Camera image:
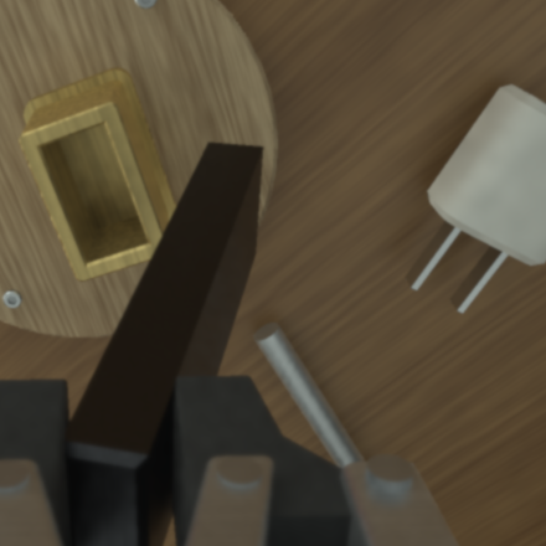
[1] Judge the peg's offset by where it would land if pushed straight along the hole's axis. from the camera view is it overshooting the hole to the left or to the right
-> to the right

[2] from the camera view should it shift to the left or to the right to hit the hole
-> to the left

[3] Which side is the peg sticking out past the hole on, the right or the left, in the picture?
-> right

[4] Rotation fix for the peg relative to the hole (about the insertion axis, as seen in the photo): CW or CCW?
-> CCW

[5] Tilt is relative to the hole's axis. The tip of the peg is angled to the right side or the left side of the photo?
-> It is angled to the right side.

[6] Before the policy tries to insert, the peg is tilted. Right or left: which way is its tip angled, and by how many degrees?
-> Right, 13.4 degrees

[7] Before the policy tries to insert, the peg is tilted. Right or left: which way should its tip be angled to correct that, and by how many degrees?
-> Left, 13.4 degrees

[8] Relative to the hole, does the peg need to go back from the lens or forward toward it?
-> Back from the lens, 1.2 mm.

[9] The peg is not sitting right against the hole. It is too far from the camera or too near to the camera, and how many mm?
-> Too near to the camera, by 1.2 mm.

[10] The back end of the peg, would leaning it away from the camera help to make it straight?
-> No

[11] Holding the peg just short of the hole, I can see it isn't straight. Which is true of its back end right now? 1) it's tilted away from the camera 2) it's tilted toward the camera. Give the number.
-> 1
